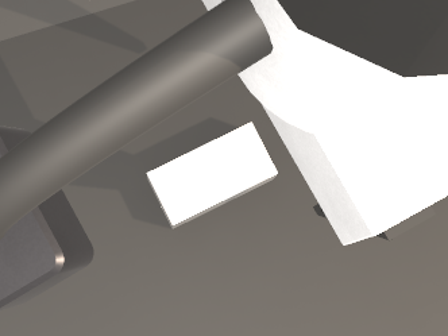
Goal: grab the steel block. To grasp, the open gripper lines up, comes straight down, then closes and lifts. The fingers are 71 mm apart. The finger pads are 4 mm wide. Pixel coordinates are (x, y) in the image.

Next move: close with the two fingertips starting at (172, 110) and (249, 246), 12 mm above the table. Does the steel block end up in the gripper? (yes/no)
yes
